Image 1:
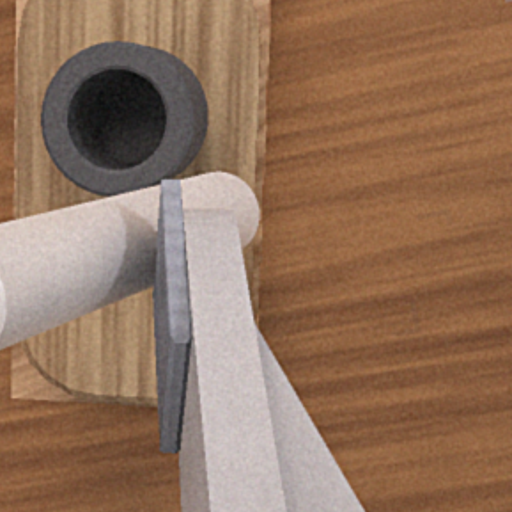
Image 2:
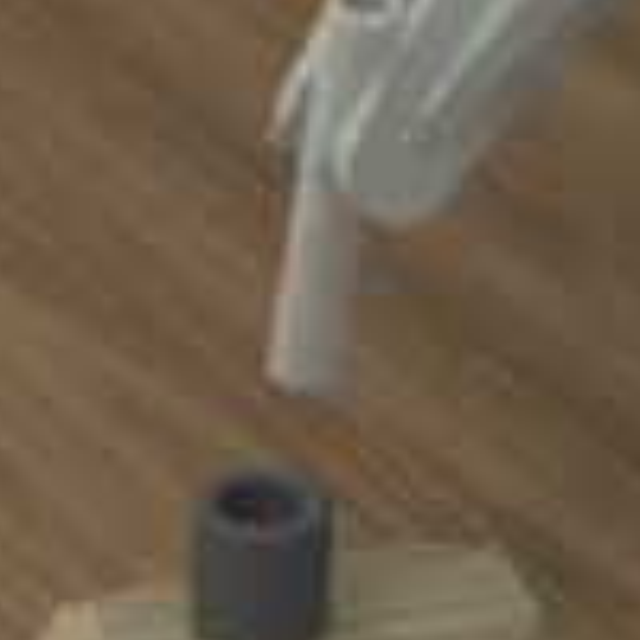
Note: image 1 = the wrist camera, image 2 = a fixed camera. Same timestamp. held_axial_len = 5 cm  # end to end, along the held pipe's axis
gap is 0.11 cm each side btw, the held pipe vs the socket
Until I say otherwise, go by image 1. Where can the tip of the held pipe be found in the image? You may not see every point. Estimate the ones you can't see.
(218, 214)
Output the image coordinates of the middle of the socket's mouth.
(115, 119)
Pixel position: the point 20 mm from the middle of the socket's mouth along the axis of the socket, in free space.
(78, 124)
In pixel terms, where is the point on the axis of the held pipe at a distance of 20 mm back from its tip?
(135, 241)
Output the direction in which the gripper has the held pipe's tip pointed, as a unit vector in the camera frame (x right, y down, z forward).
[0.44, -0.14, 0.89]
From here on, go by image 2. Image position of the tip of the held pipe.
(304, 368)
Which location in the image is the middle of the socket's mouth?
(261, 501)
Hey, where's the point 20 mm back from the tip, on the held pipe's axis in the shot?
(328, 226)
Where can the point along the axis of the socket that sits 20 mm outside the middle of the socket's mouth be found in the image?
(264, 335)
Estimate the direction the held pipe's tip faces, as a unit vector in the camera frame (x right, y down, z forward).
[-0.21, 0.70, 0.68]
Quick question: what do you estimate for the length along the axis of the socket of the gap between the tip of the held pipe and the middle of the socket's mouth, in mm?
9
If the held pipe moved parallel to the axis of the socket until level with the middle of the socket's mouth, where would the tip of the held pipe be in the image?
(302, 443)
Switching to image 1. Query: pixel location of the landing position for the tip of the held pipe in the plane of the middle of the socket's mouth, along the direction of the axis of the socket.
(227, 206)
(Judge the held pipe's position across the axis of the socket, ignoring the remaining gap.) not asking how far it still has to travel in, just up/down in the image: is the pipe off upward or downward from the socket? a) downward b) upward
a
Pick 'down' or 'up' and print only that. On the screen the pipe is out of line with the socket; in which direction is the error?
down
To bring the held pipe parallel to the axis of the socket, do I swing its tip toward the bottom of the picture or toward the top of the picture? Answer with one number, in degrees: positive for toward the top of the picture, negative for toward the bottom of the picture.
-2
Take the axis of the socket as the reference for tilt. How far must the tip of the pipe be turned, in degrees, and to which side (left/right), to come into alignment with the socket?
14 degrees, left
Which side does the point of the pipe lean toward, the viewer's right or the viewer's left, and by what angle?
The viewer's right, 14°
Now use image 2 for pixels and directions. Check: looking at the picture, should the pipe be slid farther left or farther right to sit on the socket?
Farther left
